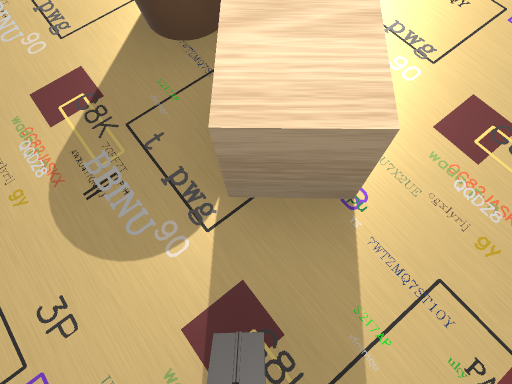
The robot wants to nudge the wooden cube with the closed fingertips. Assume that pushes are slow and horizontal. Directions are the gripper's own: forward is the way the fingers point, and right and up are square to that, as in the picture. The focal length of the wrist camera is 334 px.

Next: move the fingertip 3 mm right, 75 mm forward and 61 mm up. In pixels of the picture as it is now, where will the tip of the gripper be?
(246, 128)

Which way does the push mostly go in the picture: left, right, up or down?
up

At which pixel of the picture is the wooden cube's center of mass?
(294, 107)

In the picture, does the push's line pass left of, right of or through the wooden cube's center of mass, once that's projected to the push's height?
Left of it

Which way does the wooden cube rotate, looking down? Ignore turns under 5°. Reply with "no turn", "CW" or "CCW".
CW

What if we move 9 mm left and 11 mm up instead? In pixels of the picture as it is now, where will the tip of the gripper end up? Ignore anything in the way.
(214, 333)

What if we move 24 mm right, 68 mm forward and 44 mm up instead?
(290, 165)

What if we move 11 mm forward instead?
(241, 328)

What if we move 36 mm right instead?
(339, 350)
